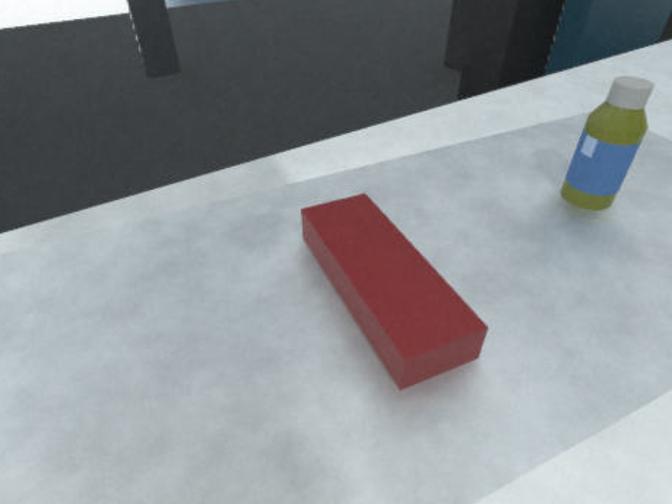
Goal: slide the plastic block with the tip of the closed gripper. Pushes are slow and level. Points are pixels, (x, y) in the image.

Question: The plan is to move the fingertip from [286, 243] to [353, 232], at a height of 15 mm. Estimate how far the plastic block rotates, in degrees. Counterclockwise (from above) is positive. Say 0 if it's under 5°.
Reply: -22
